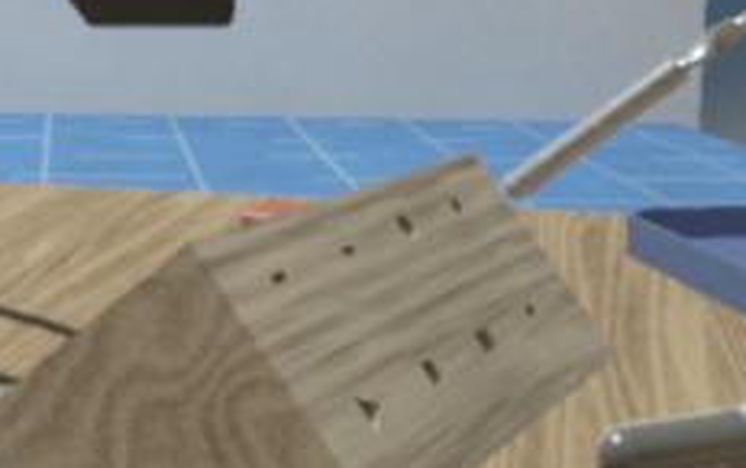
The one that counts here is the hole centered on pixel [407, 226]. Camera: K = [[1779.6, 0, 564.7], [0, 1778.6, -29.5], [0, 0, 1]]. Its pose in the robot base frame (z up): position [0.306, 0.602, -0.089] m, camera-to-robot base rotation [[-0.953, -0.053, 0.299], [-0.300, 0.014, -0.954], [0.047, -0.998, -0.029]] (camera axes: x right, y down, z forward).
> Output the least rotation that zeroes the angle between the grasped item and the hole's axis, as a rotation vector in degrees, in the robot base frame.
[-7, 1, -8]
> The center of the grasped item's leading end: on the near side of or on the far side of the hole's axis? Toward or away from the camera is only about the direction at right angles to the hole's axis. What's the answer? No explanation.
near side
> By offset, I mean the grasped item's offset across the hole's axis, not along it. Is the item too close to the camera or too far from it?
Too close
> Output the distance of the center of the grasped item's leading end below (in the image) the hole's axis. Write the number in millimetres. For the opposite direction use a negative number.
4.8
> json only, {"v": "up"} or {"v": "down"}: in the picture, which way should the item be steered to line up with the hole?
{"v": "up"}
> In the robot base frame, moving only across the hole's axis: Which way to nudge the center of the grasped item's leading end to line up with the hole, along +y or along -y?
-y
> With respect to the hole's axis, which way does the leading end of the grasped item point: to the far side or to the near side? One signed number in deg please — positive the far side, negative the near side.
-11
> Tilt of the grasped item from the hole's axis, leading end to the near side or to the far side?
near side
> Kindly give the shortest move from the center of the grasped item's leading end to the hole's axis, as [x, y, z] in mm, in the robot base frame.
[3.8, -9.1, 4.4]
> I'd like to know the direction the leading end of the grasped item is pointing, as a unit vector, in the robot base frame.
[0.76, 0.19, -0.63]
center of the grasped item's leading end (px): [508, 192]
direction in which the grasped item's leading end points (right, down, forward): [-0.81, 0.59, 0.06]
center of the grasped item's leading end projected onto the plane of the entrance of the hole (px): [406, 271]
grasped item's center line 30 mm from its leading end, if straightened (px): [677, 60]
